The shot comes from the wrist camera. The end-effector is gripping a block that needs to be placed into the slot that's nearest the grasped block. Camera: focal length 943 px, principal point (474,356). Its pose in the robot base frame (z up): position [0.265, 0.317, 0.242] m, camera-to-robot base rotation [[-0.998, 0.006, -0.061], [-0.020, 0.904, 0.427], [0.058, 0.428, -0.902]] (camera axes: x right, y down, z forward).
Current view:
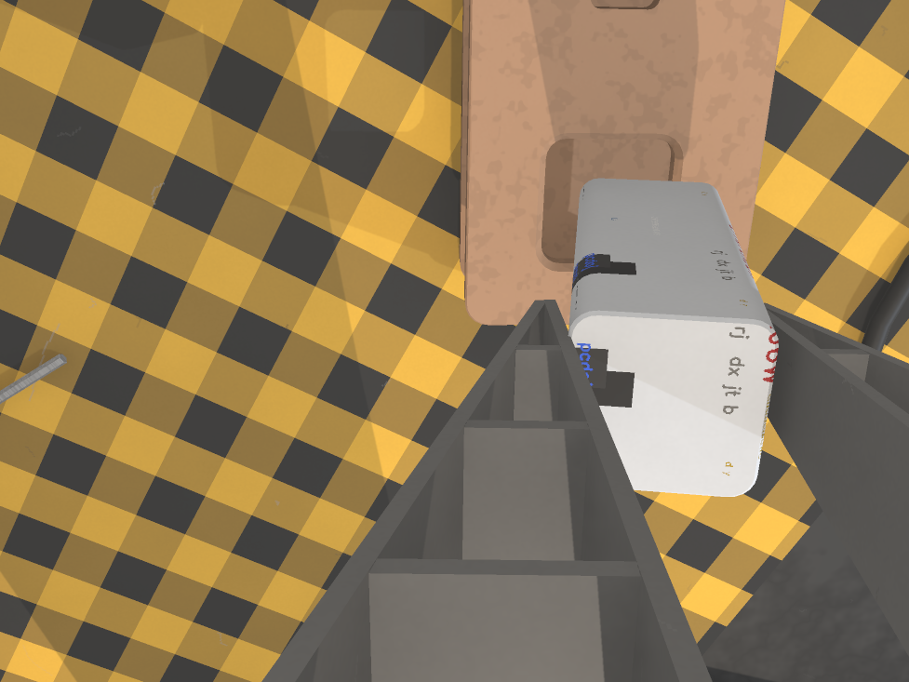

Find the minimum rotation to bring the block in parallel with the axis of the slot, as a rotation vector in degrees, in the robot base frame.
[0, -10, 0]

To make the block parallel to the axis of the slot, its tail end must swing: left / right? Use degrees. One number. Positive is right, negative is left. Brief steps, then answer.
Tip at (644,246)
50 mm back along its center line: (657,345)
If it were straight, that would be at (713,346)
The difference has a component of 55.0 px left
At about 6.15 px/mm, that's 55.0 / 6.15 = 8.9 mm
Its tail end leans asin(8.9 / 50) = 10° that way, so its tip points right
Answer: 10

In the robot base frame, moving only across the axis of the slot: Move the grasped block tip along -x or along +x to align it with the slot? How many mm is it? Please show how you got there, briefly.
Move right ≈ -3.4 mm, along [-1.00, -0.02, 0.00]
Move down in the image ≈ -2.1 mm, along [-0.02, 1.00, 0.00]
x: -3.4 × -1.0 + -2.1 × -0.02 = 3.4 mm
Answer: +x, 3.4 mm

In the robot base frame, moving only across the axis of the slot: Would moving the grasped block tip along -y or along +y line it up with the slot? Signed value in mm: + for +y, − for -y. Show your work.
Move right ≈ -3.4 mm, along [-1.00, -0.02, 0.00]
Move down in the image ≈ -2.1 mm, along [-0.02, 1.00, 0.00]
y: -3.4 × -0.02 + -2.1 × 1.0 = -2.0 mm
Answer: -2.0

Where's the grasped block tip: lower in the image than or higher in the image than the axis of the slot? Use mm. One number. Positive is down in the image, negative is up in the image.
2.1

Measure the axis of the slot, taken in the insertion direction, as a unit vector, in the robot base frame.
[0.00, 0.00, -1.00]
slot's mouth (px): (608,204)
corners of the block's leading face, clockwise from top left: (583,179), (719,185), (703,310), (575,303)
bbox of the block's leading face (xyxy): [575, 179, 719, 310]
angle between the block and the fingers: 9°
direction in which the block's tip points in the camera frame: [0.12, -0.42, 0.90]
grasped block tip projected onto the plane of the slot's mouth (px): (622,213)
